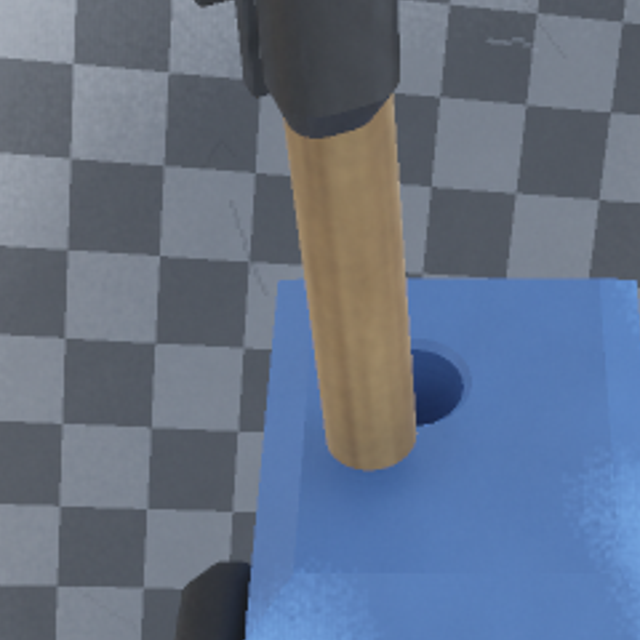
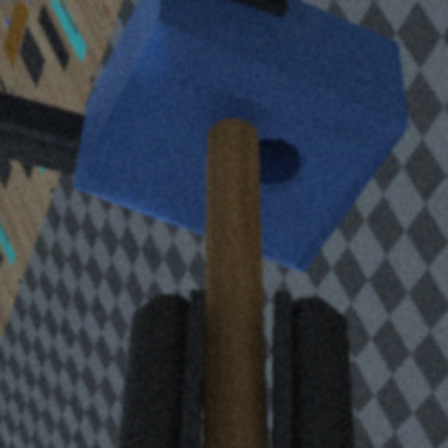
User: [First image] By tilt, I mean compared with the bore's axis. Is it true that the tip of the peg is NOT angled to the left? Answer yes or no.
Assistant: yes

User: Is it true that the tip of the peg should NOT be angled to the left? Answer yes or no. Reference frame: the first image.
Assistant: no

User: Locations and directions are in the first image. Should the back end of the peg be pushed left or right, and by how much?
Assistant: Right, 2°

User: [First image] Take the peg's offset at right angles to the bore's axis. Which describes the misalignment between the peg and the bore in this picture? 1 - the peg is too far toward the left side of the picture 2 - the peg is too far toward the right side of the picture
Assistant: 1

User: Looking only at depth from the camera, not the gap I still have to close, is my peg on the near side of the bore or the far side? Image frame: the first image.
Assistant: It's on the near side.

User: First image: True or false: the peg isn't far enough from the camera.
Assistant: True
